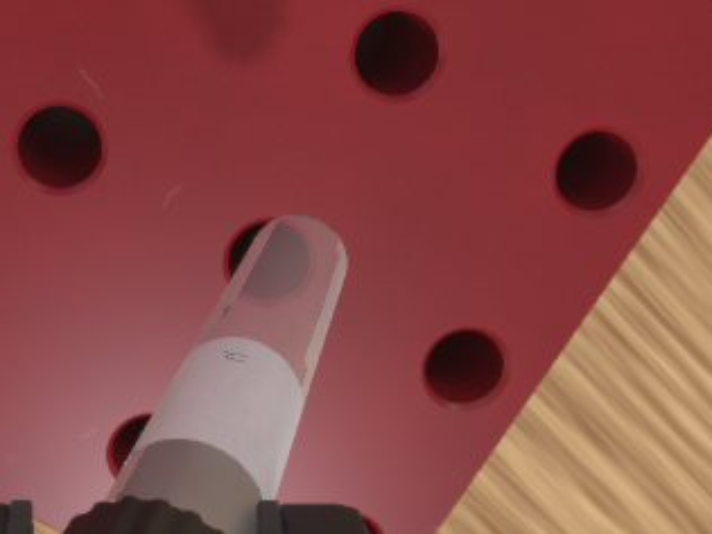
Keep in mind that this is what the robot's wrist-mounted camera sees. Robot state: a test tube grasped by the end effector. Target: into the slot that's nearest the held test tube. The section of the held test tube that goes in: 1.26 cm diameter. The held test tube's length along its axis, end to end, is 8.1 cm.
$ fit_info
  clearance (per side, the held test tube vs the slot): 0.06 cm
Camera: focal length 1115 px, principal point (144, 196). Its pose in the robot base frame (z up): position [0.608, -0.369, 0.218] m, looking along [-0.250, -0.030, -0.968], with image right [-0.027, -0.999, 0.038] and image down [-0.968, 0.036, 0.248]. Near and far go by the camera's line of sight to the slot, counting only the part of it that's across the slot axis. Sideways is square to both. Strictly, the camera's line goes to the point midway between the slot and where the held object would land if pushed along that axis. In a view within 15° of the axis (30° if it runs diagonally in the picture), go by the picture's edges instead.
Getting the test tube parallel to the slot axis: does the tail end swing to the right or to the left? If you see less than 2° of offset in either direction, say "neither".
right

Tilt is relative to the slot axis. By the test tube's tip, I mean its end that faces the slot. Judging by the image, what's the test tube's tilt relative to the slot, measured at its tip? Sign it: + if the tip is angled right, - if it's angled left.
18°

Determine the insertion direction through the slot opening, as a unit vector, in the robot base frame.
[0.00, 0.00, -1.00]

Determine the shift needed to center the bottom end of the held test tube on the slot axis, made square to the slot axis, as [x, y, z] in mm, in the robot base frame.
[-12.7, -1.6, 0.0]

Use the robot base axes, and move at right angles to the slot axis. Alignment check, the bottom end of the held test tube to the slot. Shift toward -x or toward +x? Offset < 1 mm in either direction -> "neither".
-x

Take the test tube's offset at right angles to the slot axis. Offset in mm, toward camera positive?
12.1 mm

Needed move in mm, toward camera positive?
-12.1 mm
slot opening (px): (269, 262)
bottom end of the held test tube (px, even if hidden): (299, 257)
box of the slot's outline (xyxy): [228, 223, 310, 301]
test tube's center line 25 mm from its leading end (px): (265, 334)
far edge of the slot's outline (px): (287, 297)
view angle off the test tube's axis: 22°
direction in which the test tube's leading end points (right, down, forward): [0.28, -0.29, 0.92]
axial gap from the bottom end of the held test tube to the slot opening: 37.3 mm
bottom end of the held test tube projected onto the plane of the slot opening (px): (260, 188)
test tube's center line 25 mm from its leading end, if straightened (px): (339, 326)
